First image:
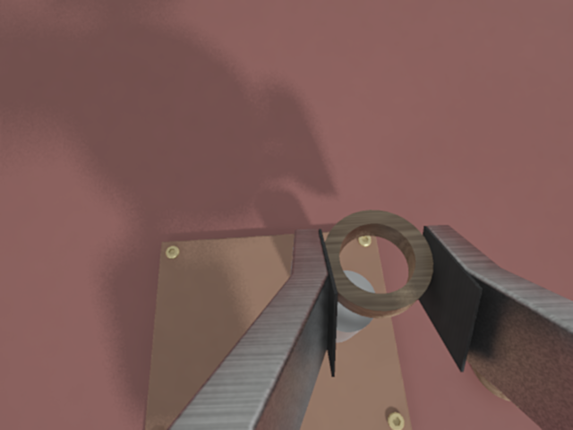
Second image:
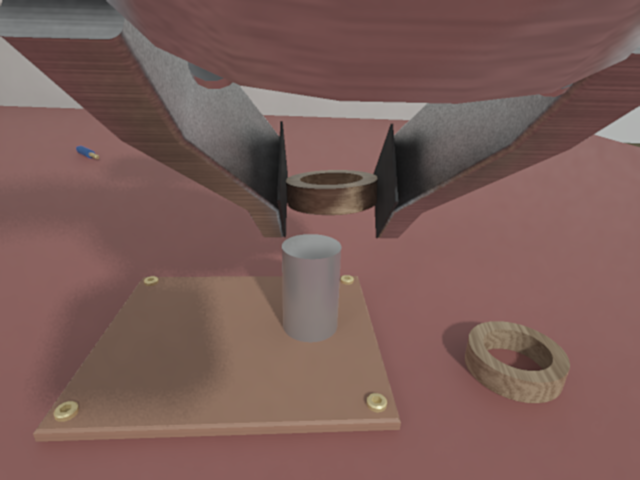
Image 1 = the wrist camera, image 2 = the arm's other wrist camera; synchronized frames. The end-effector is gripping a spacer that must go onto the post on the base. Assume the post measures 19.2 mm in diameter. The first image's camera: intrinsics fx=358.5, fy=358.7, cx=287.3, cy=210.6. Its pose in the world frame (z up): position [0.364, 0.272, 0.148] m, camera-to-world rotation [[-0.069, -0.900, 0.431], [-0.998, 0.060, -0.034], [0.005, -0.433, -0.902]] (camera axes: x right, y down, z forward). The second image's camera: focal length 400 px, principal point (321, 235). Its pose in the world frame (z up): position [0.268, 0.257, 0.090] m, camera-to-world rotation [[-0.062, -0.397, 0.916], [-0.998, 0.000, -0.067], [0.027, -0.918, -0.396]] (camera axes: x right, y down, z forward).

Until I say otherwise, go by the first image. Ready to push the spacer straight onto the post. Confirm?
Not yet. Swing the spacer's tail end 3 degrees to the right and 4 degrees toward the bottom of the picture, pivoting on its leading end. Shift the spacer 6.2 mm to the left and 6.8 mm toward the bottom of the picture. Then guide it straight on.
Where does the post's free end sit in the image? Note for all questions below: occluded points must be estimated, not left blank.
(346, 300)
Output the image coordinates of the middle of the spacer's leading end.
(372, 267)
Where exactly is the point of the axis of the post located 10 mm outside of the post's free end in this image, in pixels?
(351, 292)
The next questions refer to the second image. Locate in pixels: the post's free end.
(311, 245)
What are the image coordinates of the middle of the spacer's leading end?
(331, 202)
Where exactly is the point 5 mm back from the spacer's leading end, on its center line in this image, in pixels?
(331, 187)
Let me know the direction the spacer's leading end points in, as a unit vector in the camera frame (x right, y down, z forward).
[0.03, 0.94, 0.33]
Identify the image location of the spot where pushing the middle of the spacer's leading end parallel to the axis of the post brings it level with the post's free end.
(330, 238)
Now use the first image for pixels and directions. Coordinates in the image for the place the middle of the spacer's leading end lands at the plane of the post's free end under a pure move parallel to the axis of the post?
(364, 278)
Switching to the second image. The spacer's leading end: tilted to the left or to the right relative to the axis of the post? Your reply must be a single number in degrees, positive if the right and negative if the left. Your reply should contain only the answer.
3
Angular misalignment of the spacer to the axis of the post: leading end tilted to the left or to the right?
right
